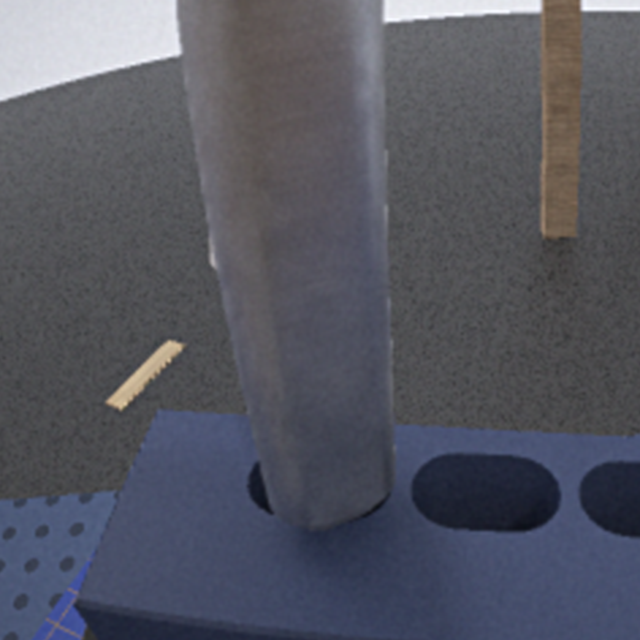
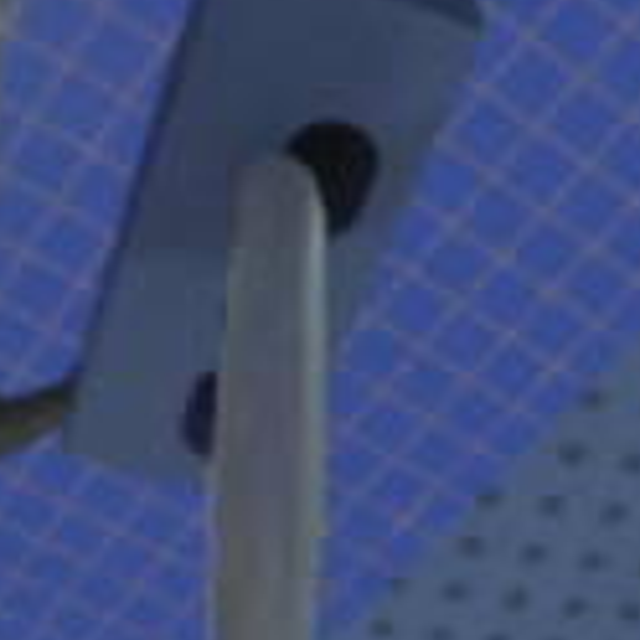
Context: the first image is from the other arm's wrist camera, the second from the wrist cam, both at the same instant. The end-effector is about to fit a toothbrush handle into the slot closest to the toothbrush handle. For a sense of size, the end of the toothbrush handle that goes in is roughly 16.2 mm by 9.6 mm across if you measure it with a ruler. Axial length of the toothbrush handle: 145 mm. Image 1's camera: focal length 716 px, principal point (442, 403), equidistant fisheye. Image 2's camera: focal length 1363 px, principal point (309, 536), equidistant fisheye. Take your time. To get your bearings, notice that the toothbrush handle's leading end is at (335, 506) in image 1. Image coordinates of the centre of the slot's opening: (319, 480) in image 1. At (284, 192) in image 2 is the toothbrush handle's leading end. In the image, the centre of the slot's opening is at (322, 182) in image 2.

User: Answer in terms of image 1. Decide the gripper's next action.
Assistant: Roll the toothbrush handle 32.5° clockwise, as seen from its back end. Shift the toothbrush handle 1.5 mm left and 5.0 mm farther from the camera. Then slide it straight in.
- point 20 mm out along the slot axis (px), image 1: (300, 363)
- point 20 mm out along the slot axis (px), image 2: (321, 265)
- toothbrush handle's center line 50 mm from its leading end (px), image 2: (270, 439)
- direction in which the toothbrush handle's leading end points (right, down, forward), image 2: [0.02, -0.72, 0.70]
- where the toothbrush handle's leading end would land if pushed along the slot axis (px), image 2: (284, 190)
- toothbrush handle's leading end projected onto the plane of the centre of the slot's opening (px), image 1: (336, 508)
